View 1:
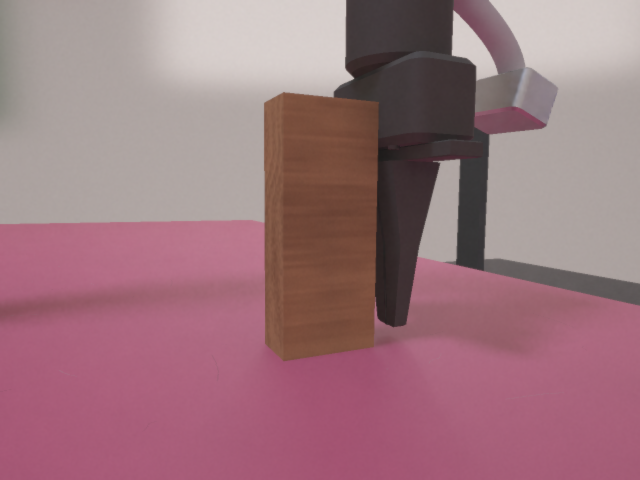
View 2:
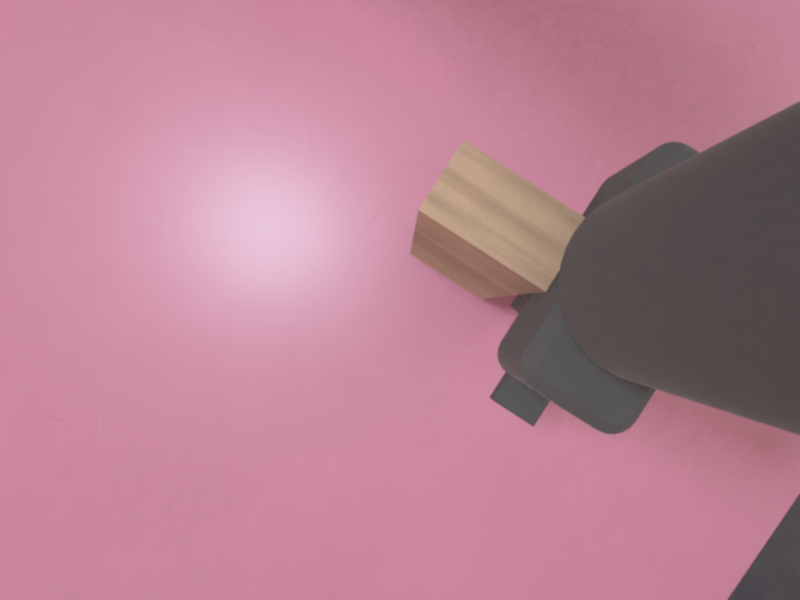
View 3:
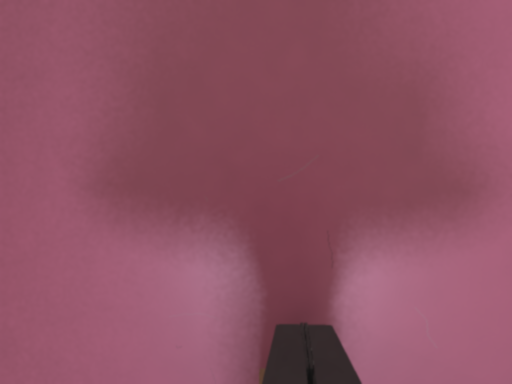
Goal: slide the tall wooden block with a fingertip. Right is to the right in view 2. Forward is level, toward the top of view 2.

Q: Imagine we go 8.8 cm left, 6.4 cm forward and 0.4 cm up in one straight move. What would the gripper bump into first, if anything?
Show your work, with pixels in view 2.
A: Path of the gripper's tip: (522, 297) to (345, 167)
Height above the table: 0.6 cm to 1.0 cm
After 0.1 cm, the body of the gripper hits the tall wooden block at (528, 292).
Answer: The tall wooden block
